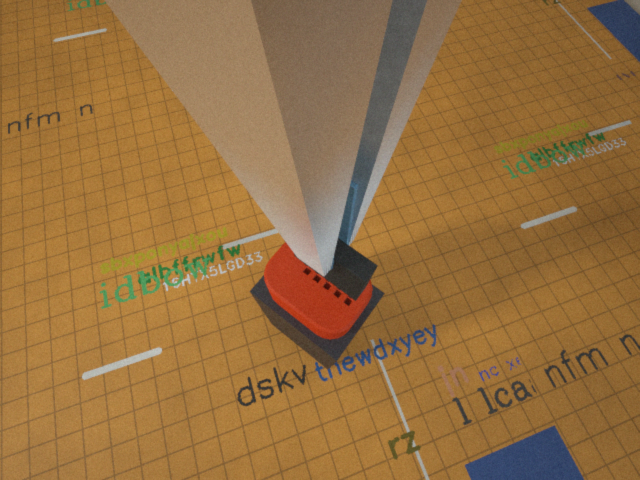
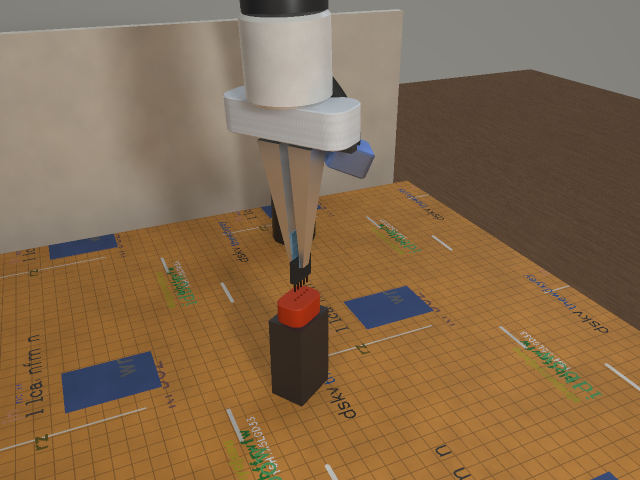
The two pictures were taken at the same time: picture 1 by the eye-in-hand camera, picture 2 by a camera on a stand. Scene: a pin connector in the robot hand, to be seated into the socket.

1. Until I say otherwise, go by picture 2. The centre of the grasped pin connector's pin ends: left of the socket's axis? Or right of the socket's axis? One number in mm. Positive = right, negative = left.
0

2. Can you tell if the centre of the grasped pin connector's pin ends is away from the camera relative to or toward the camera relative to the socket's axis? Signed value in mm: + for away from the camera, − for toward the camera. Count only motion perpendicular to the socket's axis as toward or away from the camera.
0
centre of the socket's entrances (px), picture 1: [327, 285]
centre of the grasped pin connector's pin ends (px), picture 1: [328, 279]
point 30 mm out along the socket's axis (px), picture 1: [331, 260]
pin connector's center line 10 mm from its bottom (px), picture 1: [329, 271]
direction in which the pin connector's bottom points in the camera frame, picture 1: [-0.01, 0.38, 0.93]
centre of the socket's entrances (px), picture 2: [301, 294]
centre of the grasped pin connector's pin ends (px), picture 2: [301, 286]
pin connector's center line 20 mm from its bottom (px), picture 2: [300, 268]
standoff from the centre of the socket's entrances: 9 mm
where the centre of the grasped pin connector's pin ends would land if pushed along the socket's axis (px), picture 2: [301, 294]
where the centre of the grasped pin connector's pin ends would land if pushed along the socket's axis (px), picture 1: [327, 286]
